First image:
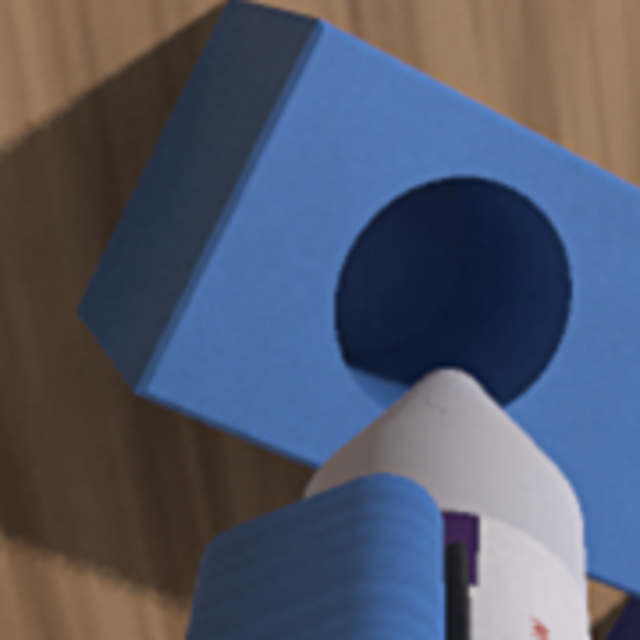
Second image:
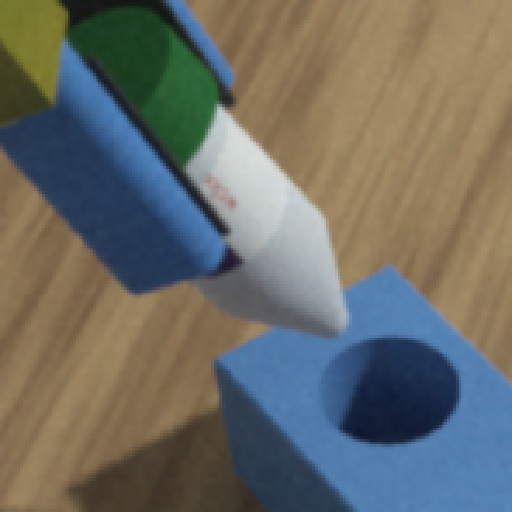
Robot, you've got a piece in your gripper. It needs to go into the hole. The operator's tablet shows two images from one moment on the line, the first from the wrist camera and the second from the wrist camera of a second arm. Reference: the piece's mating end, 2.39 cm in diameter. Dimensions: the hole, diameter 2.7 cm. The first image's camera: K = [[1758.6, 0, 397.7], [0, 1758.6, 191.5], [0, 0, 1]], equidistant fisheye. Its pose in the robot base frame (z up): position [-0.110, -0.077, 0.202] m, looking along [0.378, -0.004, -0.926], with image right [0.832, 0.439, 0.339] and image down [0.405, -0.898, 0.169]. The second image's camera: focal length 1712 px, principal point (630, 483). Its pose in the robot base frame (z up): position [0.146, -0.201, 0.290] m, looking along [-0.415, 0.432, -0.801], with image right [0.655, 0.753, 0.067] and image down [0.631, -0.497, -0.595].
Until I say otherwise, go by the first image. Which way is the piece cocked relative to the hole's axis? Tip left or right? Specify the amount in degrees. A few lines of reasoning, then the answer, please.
Tip at (447, 396)
10 mm back along its center line: (444, 457)
If it were straight, that would be at (488, 427)
The difference has a component of 39.5 px left
At about 10.5 px/mm, that's 39.5 / 10.5 = 3.8 mm
Its back end leans asin(3.8 / 10) = 22° that way, so its tip points right
Final answer: Right, 22°
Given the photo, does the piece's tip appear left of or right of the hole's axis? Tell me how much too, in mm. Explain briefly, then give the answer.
Tip at (447, 396), hole at (456, 302)
Gap along the axis ≈ 18.8 mm
Pushed straight in, it lands at (381, 346)
Its miss has a component of 74.4 px left
Scale that way ≈ 9.04 px/mm
Offset = 74.4 / 9.04 = 8.2 mm
Final answer: Left, 8.2 mm
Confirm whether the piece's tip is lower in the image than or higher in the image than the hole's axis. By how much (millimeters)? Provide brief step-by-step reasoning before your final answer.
Tip at (447, 396), hole at (456, 302)
Gap along the axis ≈ 18.8 mm
Pushed straight in, it lands at (381, 346)
Its miss has a component of 37.0 px down in the image
Scale that way ≈ 9.28 px/mm
Offset = 37.0 / 9.28 = 4.0 mm
Final answer: Lower, 4.0 mm
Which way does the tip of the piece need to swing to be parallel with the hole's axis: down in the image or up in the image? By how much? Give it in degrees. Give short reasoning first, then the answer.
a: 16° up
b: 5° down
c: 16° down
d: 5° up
Tip at (447, 396)
10 mm back along its center line: (444, 457)
If it were straight, that would be at (488, 427)
The difference has a component of 29.3 px down in the image
At about 10.63 px/mm, that's 29.3 / 10.63 = 2.8 mm
Its back end leans asin(2.8 / 10) = 16° that way, so its tip points up in the image
Final answer: c
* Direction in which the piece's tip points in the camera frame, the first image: [0.05, -0.44, 0.89]
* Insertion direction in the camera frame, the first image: [-0.34, -0.17, 0.93]
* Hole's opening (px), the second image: (389, 389)
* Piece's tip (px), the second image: (333, 324)
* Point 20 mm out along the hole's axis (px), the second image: (384, 319)
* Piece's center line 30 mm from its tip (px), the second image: (238, 230)
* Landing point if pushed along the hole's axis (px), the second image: (340, 390)
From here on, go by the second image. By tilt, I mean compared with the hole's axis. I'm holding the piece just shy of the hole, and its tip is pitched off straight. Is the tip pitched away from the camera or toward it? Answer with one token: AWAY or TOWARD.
AWAY
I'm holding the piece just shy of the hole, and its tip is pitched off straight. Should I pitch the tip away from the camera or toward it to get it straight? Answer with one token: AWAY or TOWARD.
TOWARD
